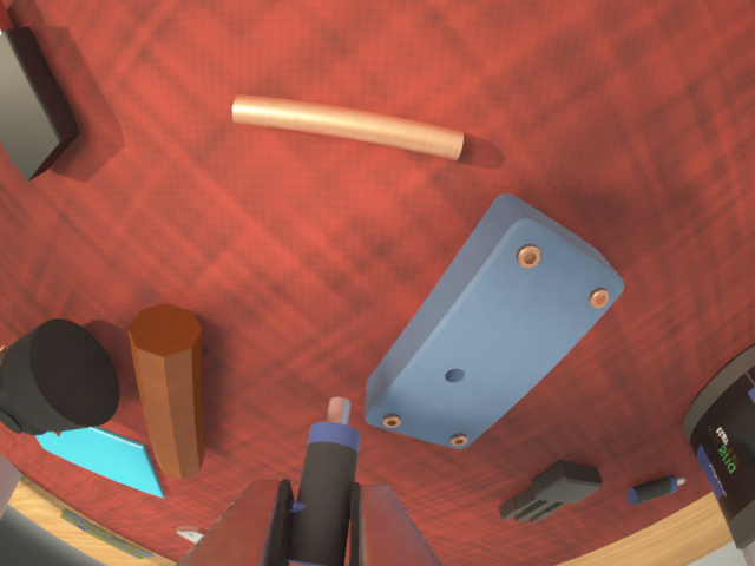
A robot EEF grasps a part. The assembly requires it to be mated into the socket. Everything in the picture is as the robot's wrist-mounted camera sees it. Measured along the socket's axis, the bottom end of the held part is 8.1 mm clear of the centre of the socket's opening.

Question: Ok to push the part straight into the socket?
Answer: No. Tilt the part's tail end 4.8° right and 10.7° towards the camera, pivoting on its tip. Shift the part 23 mm right and 2 mm away from the camera. Then slide it straight in.
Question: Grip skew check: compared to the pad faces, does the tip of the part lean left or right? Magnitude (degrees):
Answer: right, 6.0°
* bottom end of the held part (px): (340,401)
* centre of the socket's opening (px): (454,375)
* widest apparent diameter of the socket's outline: 20 px
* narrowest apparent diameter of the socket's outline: 13 px
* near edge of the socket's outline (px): (455,368)
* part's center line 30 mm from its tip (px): (315,557)
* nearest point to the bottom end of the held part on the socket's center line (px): (459,405)
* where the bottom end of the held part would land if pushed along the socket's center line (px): (343,371)
